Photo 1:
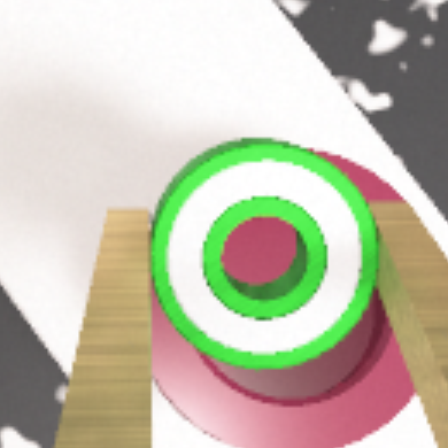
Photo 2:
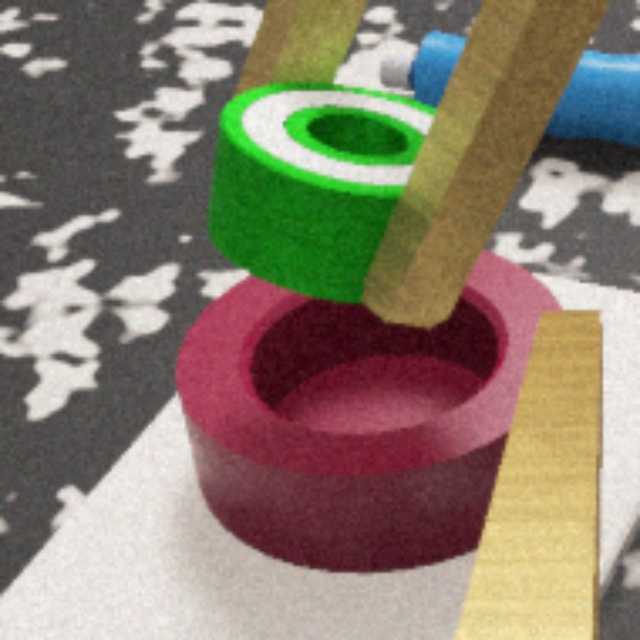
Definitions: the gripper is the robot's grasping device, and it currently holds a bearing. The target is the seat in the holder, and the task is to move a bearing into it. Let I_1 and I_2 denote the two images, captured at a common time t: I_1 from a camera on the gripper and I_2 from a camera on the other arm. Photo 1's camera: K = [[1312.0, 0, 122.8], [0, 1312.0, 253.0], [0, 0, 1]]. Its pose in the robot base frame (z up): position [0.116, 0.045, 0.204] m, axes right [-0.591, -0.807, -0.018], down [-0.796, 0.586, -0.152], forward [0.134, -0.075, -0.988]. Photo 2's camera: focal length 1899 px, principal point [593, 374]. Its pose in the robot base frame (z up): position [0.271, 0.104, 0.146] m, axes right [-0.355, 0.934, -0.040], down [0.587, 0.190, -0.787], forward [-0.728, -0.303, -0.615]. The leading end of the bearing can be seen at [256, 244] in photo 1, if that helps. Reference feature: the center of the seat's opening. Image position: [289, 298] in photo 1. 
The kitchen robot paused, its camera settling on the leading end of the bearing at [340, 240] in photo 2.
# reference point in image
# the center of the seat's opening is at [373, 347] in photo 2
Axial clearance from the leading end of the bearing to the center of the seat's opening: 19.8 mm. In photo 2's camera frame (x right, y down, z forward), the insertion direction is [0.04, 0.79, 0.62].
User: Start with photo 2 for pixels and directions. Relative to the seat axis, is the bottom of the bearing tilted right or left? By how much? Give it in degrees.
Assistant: Left, 15.9°

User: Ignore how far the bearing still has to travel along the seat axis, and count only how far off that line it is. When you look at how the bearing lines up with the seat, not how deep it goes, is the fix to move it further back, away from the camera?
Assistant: Yes

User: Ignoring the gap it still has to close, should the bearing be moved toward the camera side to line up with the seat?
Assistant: No

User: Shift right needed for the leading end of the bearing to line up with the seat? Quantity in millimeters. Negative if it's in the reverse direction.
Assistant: 2

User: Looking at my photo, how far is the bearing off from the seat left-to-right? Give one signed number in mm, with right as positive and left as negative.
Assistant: -2 mm

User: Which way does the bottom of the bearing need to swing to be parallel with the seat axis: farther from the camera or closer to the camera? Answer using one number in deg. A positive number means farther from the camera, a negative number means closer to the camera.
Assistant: 6.9

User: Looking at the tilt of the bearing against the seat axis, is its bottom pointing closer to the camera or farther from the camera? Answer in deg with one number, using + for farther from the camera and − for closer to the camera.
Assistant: -6.9

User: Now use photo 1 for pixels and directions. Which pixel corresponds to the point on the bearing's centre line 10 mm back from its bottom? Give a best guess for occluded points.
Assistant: [263, 255]

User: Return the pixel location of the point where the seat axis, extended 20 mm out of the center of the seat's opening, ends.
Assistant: [306, 280]

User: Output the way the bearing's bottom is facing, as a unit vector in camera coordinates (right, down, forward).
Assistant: [0.02, -0.15, 0.99]

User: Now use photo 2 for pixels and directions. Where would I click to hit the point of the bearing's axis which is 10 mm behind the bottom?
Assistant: [355, 152]

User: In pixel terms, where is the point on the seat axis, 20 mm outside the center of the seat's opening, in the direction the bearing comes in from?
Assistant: [353, 198]

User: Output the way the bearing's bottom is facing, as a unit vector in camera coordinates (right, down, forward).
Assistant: [-0.21, 0.86, 0.47]

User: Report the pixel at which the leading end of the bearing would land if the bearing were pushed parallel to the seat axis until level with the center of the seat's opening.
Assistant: [362, 390]

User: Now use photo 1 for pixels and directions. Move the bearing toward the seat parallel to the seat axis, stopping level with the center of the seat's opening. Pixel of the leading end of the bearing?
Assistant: [245, 266]

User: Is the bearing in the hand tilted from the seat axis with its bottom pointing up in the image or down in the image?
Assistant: Up

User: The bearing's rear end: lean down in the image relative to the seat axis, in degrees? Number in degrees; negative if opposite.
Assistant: 17.3
